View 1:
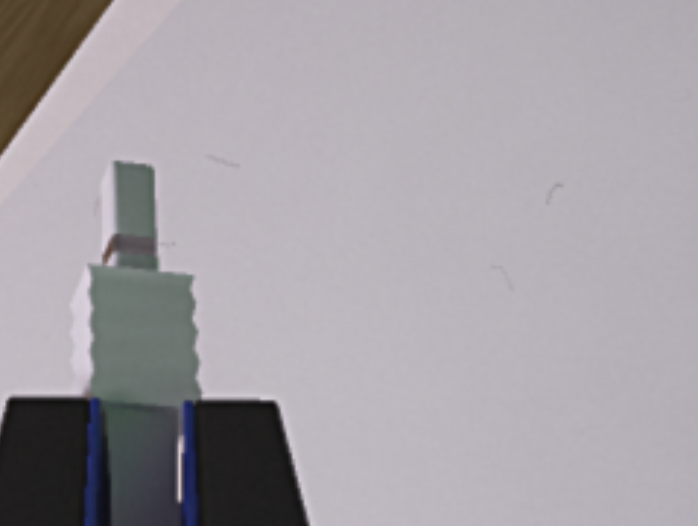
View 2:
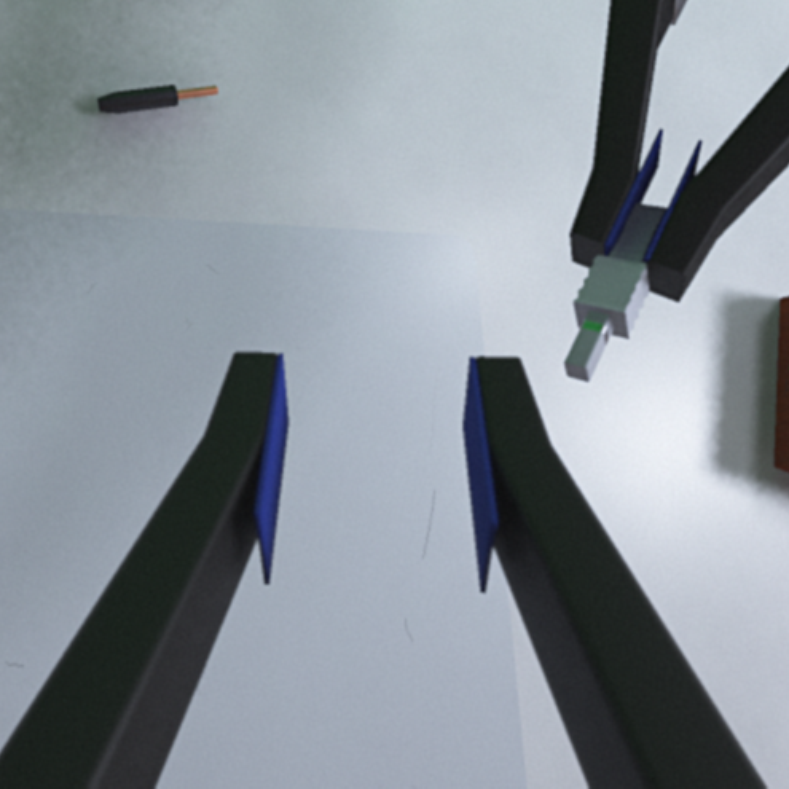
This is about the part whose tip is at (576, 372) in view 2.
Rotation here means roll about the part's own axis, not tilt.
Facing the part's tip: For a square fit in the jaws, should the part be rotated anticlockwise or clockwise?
clockwise
